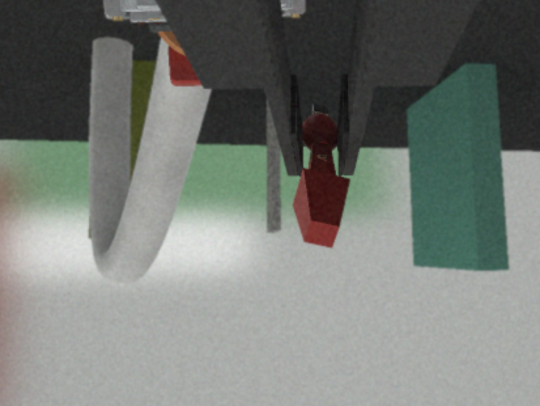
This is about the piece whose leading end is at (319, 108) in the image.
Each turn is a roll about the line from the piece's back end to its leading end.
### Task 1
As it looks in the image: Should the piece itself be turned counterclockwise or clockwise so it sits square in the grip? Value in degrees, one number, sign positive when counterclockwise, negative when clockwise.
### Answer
+16.0
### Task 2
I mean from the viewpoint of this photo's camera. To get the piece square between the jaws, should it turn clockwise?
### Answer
No
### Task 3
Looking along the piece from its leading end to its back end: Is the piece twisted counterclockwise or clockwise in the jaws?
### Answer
Counterclockwise
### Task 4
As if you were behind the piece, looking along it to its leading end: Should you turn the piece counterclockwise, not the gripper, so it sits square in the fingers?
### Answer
Yes
